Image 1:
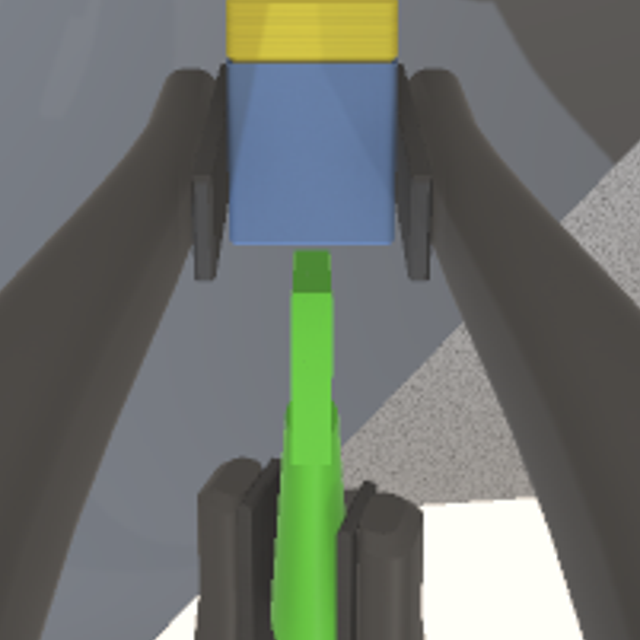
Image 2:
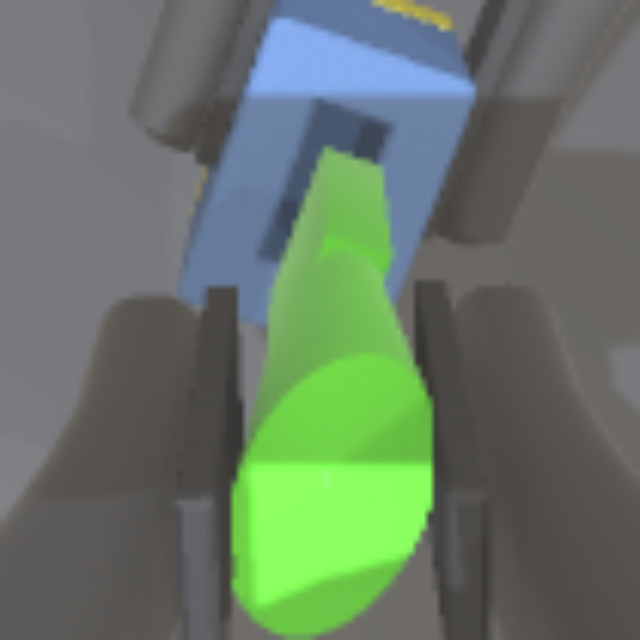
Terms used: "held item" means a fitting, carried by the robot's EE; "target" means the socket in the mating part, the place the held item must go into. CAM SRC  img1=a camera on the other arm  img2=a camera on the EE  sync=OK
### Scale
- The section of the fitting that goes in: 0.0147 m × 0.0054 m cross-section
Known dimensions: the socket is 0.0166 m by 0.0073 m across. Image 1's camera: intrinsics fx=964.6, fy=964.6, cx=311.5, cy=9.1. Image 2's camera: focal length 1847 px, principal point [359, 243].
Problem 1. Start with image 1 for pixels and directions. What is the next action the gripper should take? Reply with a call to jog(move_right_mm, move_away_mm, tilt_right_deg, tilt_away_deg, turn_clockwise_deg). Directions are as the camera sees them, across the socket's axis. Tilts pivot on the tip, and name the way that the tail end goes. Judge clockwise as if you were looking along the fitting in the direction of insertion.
jog(0.0, -0.1, 0, 0, 0)
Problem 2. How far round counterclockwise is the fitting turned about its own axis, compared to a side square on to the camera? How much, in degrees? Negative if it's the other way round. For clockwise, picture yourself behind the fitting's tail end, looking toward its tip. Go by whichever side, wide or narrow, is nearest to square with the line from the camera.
0
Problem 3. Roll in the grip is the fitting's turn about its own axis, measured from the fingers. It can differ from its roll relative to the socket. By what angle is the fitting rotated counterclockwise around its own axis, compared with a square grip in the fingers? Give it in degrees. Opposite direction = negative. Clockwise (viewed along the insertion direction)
-21
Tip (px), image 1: [312, 270]
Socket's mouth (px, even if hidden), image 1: [312, 202]
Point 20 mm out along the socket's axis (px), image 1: [312, 336]
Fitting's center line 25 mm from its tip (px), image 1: [311, 431]
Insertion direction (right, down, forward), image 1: [0.00, -0.99, -0.17]
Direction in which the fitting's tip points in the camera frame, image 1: [0.00, -0.99, -0.17]
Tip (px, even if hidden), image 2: [325, 228]
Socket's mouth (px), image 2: [324, 194]
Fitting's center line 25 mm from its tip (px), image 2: [327, 328]
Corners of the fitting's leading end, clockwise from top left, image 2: [324, 149], [378, 167], [326, 304], [273, 287]
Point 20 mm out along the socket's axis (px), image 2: [326, 263]
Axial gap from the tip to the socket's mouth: 10.0 mm
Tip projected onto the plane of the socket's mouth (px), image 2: [324, 195]
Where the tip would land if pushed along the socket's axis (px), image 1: [312, 202]
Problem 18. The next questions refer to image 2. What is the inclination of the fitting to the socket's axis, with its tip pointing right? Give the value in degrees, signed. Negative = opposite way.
0
